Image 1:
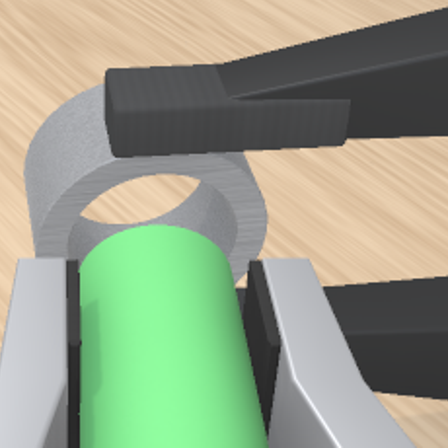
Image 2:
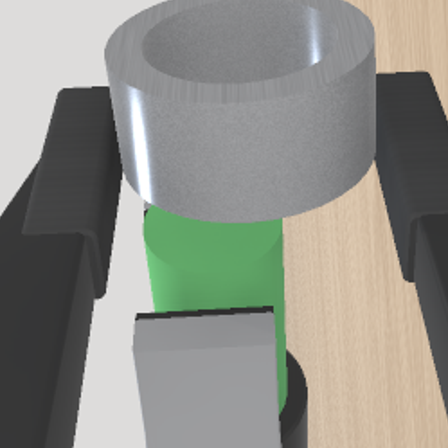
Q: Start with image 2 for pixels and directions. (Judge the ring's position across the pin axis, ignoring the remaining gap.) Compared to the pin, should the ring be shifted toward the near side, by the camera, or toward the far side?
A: Toward the far side, 1.6 mm.
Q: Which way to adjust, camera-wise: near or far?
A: Far.
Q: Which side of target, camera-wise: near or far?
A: Near.
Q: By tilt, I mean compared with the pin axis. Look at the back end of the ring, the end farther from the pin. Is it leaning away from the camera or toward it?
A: Away
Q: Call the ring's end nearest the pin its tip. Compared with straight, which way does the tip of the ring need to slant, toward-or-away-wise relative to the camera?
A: Away from the camera
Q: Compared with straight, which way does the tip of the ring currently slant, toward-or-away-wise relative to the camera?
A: Toward the camera
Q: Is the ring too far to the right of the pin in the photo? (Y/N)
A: Y
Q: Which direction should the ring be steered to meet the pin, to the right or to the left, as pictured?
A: It should be steered to the left.
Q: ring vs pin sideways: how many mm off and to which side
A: 6.5 mm, right
